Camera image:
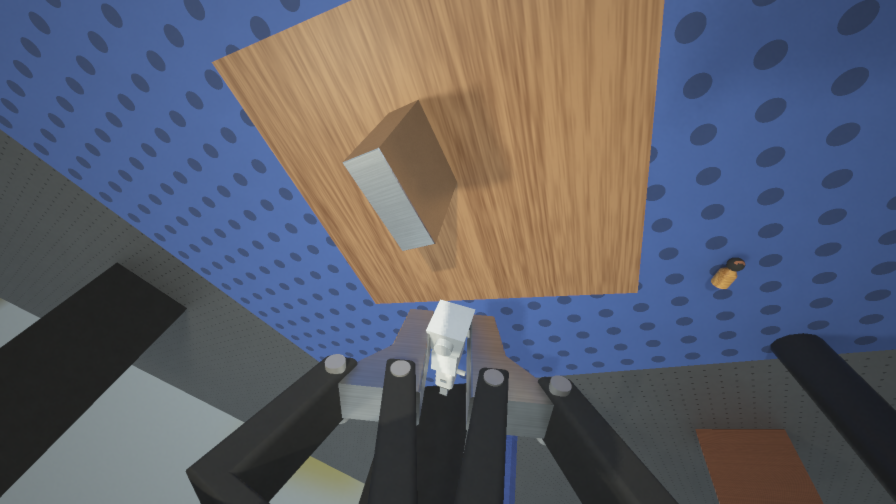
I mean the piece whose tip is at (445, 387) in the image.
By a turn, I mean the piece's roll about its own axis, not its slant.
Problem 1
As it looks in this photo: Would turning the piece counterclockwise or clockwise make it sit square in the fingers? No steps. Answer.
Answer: Counterclockwise
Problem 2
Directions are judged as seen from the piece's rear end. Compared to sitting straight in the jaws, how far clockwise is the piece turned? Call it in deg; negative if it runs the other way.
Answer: 13.8
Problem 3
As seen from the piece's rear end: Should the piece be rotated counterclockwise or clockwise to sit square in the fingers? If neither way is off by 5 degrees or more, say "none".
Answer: Counterclockwise
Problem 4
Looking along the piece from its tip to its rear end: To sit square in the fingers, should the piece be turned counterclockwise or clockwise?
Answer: Clockwise
